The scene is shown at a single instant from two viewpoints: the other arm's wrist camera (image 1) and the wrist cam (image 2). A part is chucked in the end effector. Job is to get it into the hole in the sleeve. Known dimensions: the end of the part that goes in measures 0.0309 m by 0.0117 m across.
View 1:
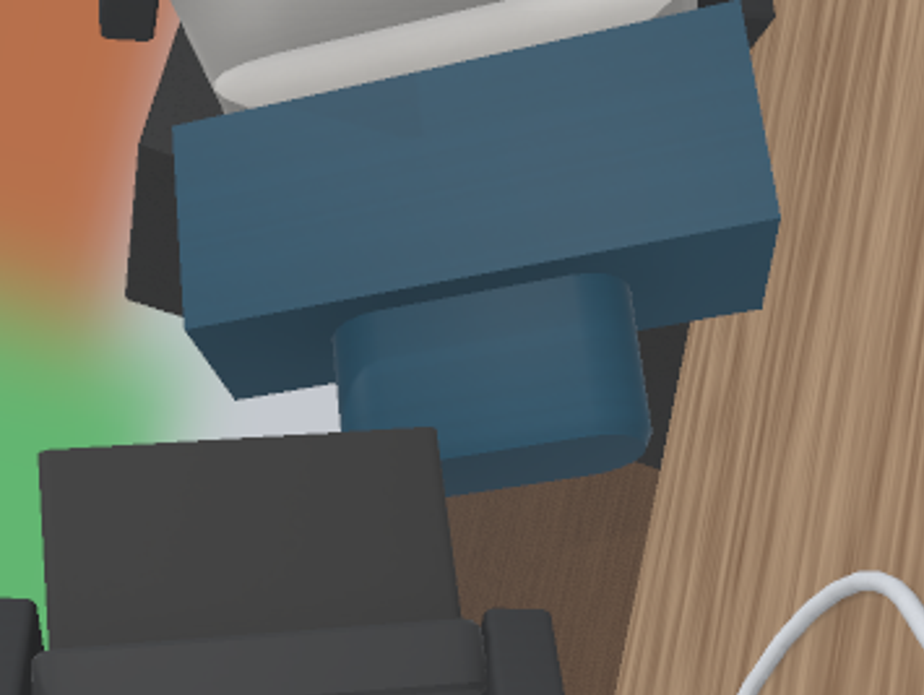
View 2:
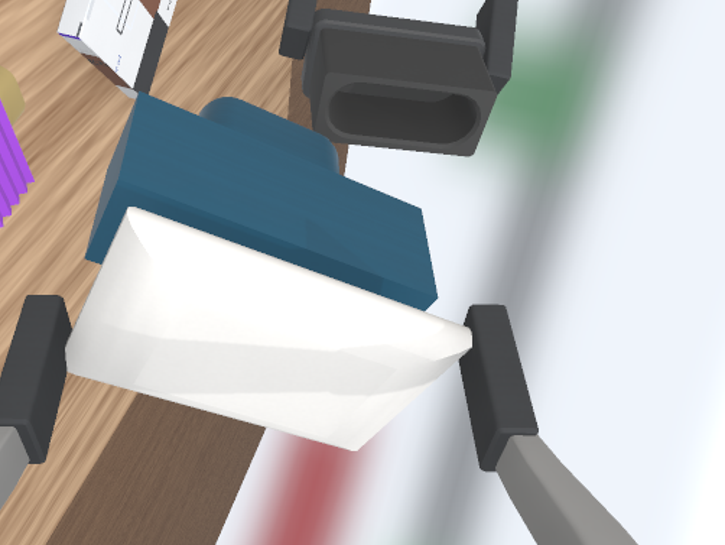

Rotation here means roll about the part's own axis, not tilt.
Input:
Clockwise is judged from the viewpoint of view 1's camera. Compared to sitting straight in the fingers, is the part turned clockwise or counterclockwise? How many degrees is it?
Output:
counterclockwise, 25°
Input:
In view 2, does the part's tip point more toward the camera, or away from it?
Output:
away
